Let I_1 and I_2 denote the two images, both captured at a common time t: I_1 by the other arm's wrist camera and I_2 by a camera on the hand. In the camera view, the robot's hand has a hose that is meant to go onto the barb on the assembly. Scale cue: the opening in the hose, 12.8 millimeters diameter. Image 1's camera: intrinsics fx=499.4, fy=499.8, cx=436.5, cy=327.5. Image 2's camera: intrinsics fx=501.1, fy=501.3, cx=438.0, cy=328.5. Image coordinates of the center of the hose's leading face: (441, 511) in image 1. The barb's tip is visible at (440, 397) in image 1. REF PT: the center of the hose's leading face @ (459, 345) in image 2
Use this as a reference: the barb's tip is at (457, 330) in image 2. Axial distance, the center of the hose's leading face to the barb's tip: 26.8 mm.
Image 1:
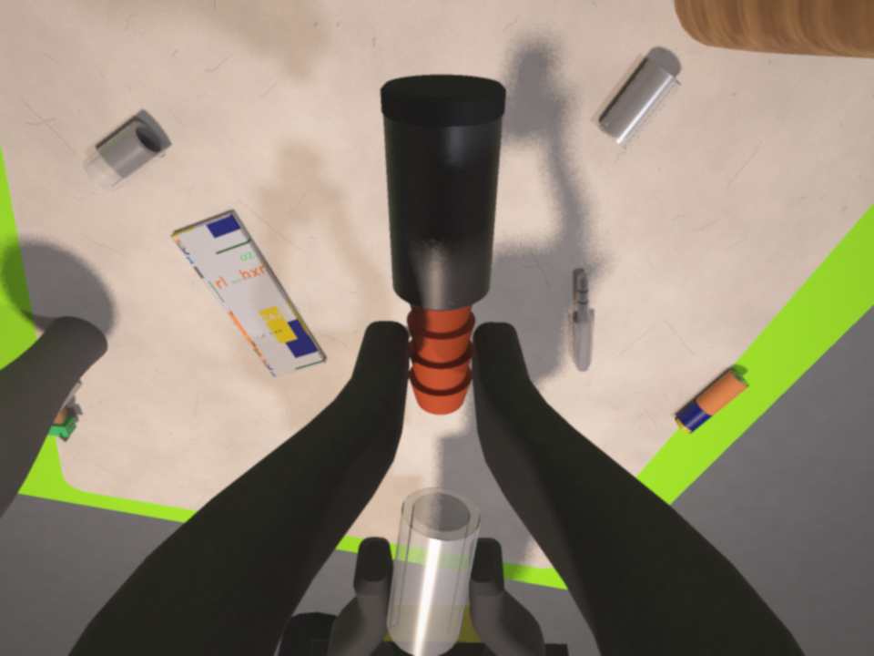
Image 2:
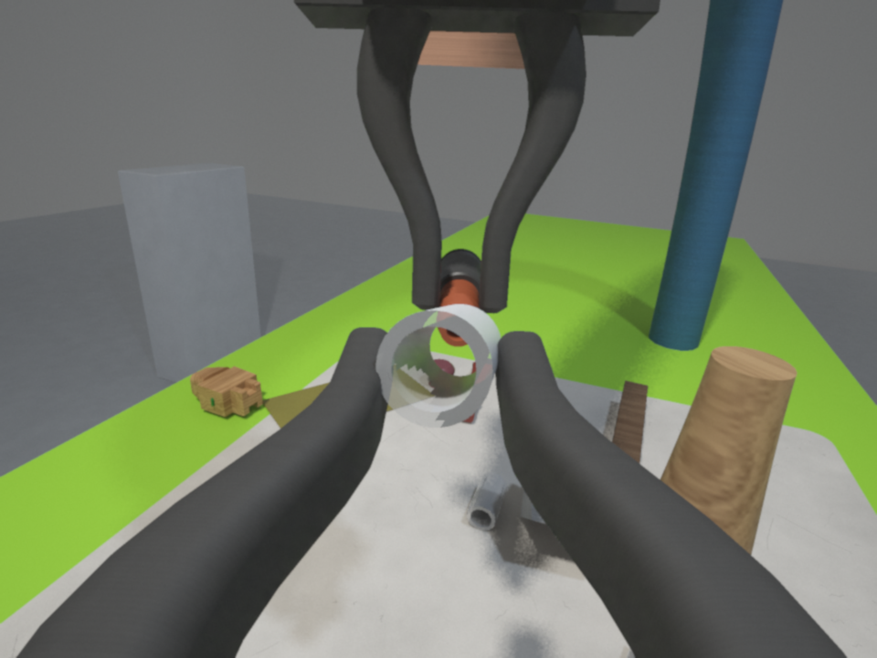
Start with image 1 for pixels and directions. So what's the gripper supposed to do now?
Tilt the hose's back end 7° to the right and 18° further from the camera, pivoting on its leading end. Shift the hose 0.5 mm to the left and 7.7 mm further from the camera. Then slide it straight on.
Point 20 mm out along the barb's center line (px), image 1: (439, 462)
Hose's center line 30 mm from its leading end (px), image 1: (424, 615)
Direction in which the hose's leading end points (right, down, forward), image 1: [0.13, -0.94, -0.30]
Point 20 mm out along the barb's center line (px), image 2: (456, 364)
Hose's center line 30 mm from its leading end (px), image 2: (435, 367)
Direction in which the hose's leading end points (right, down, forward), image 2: [0.16, -0.08, 0.98]
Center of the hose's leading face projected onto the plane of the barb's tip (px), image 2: (461, 303)
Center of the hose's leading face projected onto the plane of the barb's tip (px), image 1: (442, 426)
